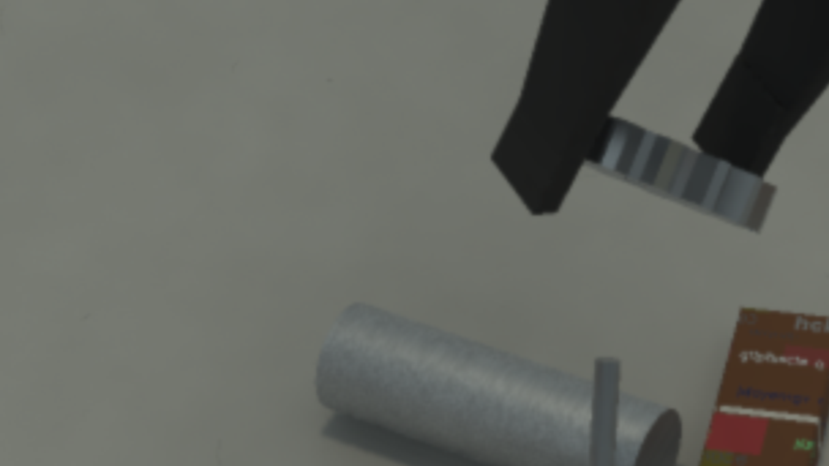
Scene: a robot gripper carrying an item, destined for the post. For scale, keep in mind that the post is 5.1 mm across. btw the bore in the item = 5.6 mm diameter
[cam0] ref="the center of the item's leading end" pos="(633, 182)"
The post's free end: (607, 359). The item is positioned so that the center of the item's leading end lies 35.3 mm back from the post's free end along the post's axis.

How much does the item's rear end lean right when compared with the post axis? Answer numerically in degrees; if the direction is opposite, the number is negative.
18.7
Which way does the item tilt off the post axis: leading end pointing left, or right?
Left
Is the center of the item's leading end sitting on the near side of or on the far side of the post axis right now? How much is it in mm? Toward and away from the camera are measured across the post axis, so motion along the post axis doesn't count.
Can't tell exactly from this view: somewhere between 6.0 mm to the near side and 6.0 mm to the far side. A closer look or another angle would help.
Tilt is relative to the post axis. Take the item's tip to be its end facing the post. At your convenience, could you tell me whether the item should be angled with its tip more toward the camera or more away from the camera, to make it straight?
Away
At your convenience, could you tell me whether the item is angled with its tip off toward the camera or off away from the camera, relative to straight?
Toward
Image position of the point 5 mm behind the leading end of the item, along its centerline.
(643, 158)
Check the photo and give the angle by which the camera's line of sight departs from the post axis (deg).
79.1 degrees
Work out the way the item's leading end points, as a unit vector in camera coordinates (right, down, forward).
[-0.38, 0.93, 0.02]
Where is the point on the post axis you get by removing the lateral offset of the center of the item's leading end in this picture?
(618, 180)
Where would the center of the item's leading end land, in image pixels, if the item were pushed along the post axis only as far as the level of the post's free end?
(622, 362)
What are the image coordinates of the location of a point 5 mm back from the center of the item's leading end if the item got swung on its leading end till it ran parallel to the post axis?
(634, 156)
